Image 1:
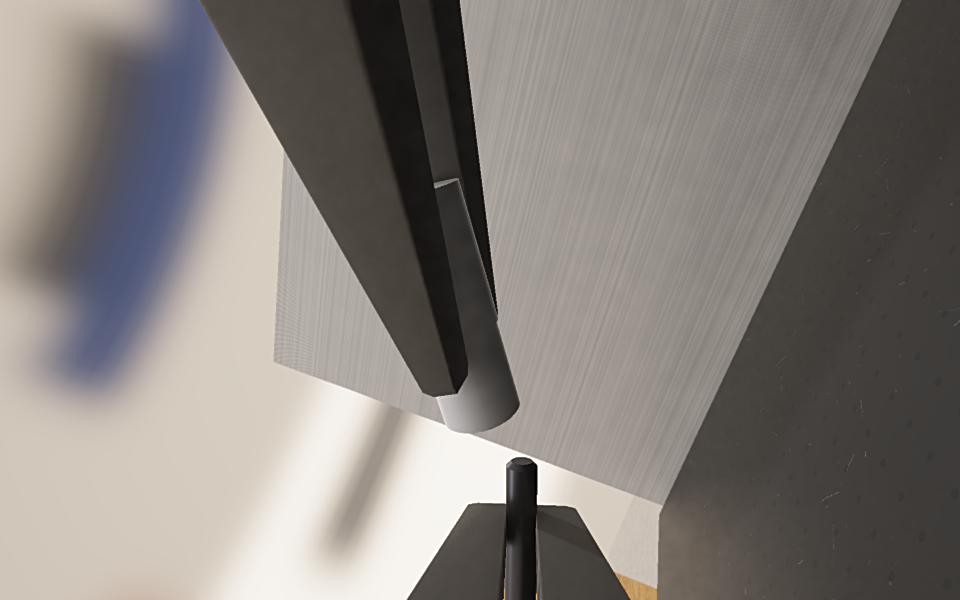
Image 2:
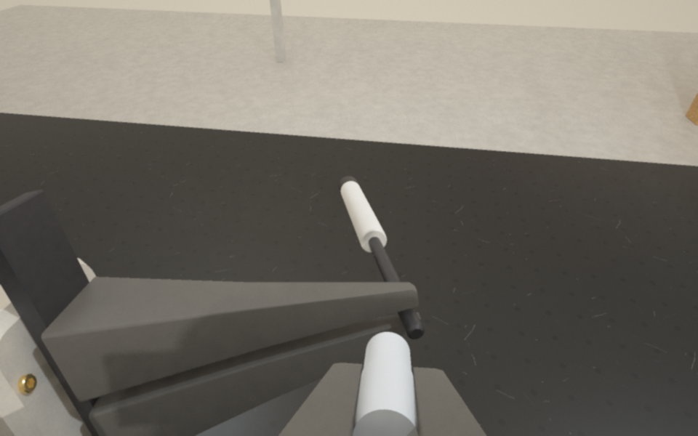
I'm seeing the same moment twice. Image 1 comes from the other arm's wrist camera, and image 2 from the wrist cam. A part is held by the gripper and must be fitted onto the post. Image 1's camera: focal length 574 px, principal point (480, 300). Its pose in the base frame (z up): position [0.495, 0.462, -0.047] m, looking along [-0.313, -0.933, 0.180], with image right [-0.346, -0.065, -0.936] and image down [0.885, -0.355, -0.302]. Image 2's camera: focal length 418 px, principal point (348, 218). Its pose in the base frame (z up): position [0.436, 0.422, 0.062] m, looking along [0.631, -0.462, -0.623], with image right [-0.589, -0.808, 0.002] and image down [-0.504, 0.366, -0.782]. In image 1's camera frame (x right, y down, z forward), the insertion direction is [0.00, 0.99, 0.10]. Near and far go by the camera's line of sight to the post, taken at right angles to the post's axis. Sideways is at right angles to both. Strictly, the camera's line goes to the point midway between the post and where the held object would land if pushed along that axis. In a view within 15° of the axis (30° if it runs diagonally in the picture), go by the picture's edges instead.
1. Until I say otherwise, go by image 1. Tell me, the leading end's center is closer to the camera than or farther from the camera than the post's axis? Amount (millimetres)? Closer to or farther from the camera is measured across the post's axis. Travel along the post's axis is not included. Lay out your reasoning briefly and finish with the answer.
Image 1: leading end at (482, 413), post at (521, 460)
Image 2: leading end at (387, 352), post at (416, 333)
Let g be the gap along the axis, d the offset away from image 1's camera, and s the offset to the right in image 1
s ≈ -6.4 mm
In image 1 it looks 6.8 mm out along the axis: 0.93 g + 0.36 d + 0.01 s = 6.8
In image 2 it looks -9.2 mm across the axis (right is positive): 0.98 d - 0.19 s = -9.2
Solving: g = 11.5 mm, d = -10.6 mm
Answer: 10.6 mm closer
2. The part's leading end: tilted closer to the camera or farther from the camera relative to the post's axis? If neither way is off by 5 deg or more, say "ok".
farther
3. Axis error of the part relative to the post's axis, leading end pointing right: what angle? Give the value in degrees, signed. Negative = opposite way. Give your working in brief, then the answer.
Leading end at (482, 413)
10 mm back along its center line: (464, 354)
If it were straight, that would be at (483, 348)
The difference has a component of 17.8 px left
At about 6.69 px/mm, that's 17.8 / 6.69 = 2.7 mm
Its rear end leans asin(2.7 / 10) = 16° that way, so its leading end points right
Answer: +16
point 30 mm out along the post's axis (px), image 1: (524, 286)
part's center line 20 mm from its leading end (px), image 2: (386, 394)
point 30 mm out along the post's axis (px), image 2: (453, 412)
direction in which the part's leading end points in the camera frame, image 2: [0.10, -0.16, 0.98]
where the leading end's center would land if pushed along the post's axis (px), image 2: (379, 326)
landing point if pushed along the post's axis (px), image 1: (482, 485)
